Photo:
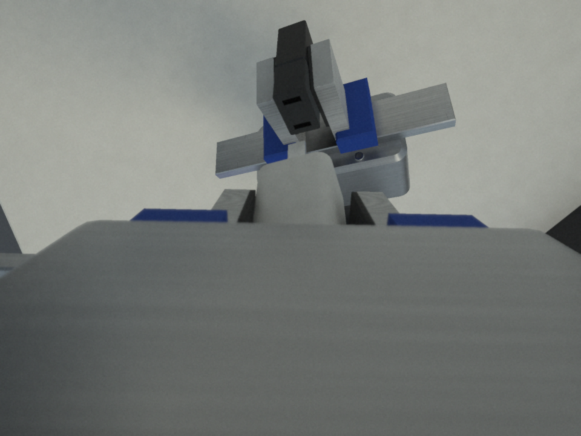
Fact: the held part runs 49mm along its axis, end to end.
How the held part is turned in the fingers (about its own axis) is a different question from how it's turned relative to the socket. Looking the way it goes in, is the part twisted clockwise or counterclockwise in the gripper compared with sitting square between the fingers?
It's twisted counterclockwise in the gripper.
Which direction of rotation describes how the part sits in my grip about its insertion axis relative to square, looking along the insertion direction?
Counterclockwise
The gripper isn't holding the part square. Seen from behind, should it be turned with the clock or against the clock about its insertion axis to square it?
It should be turned with the clock.
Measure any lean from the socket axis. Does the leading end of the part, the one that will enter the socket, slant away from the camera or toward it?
away
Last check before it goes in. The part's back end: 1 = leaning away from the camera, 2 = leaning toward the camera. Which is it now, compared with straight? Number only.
2
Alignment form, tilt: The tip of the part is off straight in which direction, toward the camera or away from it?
The tip is off straight by 10° away from the camera.
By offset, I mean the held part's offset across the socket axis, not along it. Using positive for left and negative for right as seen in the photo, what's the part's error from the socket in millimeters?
-2.1 mm
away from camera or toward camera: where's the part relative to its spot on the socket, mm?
away from camera, 5.6 mm
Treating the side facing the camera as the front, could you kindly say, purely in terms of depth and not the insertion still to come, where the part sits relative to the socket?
Behind it
